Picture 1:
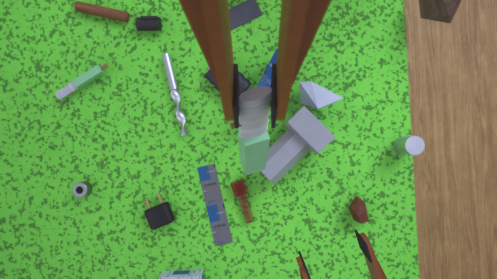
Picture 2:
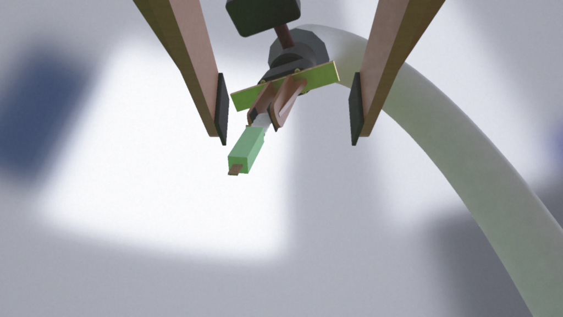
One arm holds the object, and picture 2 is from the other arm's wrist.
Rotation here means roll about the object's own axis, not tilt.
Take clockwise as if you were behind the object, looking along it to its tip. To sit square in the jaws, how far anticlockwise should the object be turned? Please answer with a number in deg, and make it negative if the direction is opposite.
-19.0

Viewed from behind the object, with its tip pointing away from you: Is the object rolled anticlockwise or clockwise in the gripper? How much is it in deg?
19.0 degrees anticlockwise

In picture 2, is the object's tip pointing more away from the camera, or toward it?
toward
